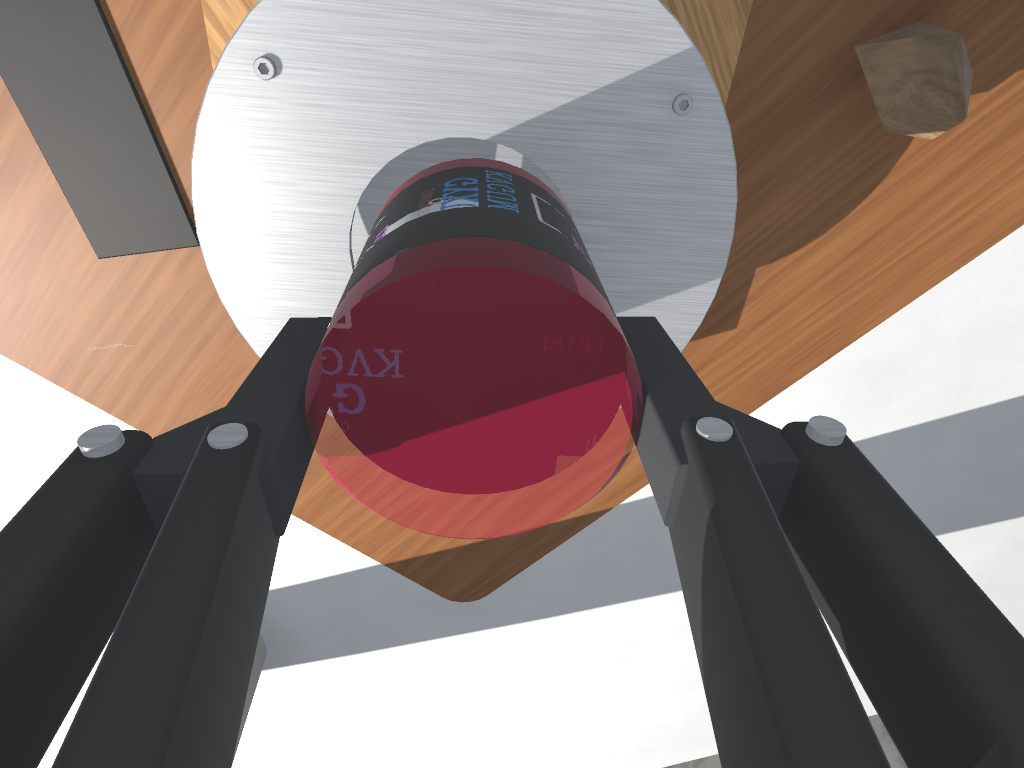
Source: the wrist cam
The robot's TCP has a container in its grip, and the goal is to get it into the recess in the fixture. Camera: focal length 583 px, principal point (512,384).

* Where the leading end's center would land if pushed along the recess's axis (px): (476,265)
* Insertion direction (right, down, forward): [-0.05, -0.55, 0.83]
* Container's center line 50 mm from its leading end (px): (476,377)
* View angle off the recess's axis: 21°
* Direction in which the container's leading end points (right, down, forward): [-0.05, -0.55, 0.83]
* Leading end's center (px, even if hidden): (476,265)

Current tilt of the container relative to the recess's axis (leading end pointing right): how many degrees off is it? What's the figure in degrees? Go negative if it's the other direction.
0

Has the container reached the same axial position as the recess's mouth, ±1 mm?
Yes
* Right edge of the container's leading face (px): (571,268)
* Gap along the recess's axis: 0 mm

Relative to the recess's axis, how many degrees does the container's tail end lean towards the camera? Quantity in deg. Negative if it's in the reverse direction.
0

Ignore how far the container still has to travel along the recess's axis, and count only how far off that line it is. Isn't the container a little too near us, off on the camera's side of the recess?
No

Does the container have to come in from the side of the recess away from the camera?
Yes
